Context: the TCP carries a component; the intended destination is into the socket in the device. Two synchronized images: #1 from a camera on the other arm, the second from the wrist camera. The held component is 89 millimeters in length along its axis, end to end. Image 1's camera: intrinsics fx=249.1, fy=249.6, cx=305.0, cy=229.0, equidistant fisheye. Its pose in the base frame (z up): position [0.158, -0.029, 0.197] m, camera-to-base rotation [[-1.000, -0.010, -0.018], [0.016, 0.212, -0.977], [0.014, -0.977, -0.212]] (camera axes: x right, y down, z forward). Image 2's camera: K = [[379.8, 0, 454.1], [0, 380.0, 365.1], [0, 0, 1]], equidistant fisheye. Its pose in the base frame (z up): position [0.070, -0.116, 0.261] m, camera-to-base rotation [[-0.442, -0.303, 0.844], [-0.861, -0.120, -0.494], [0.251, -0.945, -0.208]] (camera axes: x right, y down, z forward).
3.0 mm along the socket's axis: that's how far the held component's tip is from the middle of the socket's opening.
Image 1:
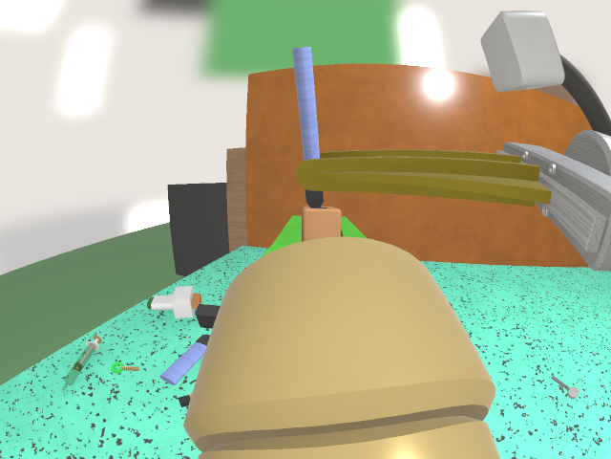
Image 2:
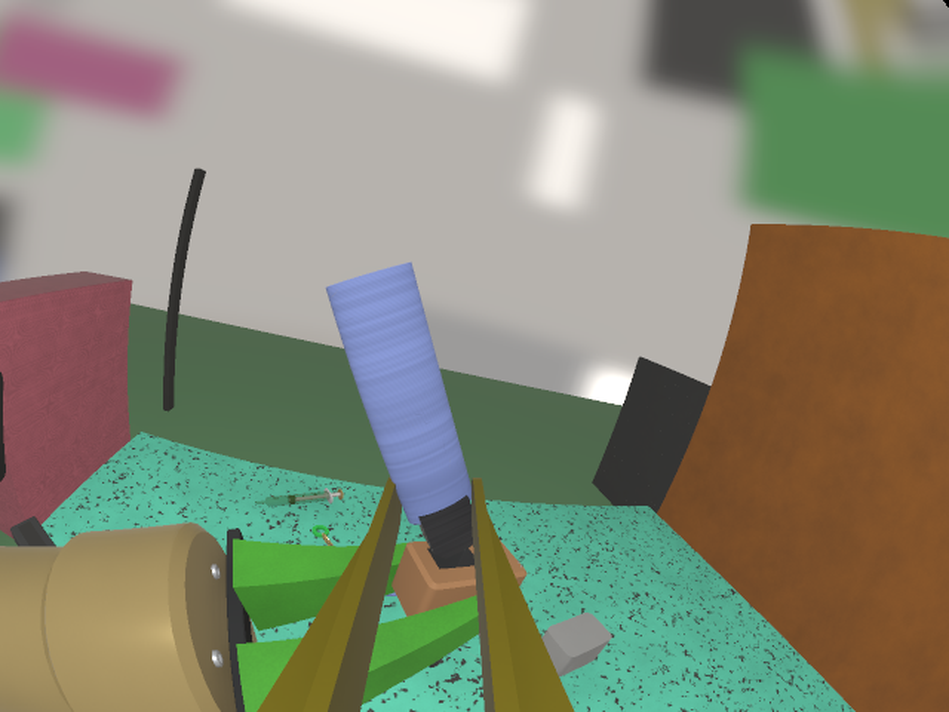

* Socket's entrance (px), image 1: (318, 207)
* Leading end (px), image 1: (315, 202)
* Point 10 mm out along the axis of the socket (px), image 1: (318, 191)
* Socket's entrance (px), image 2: (454, 557)
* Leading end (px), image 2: (455, 546)
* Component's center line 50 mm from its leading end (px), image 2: (411, 417)
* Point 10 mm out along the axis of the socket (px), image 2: (464, 534)
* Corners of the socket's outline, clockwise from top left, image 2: (426, 548), (467, 545), (481, 564), (439, 569)
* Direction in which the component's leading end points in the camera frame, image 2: [0.23, 0.92, 0.32]
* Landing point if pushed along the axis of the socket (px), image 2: (452, 553)
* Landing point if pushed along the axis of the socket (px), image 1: (315, 207)

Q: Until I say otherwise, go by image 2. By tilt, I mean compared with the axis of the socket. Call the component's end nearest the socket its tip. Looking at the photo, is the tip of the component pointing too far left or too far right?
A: It's pointing too far right.

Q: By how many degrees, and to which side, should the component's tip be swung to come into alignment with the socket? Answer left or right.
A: 28.3 degrees, left

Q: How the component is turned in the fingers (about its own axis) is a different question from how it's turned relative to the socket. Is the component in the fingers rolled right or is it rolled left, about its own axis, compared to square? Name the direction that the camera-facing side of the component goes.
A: Right

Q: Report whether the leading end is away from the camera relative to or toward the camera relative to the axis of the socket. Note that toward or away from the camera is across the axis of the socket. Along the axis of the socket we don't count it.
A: Away

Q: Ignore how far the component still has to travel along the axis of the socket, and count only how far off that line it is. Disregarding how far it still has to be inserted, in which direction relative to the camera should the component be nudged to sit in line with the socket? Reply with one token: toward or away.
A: toward

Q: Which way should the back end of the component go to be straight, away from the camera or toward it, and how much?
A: Away from the camera, 18.5 degrees.
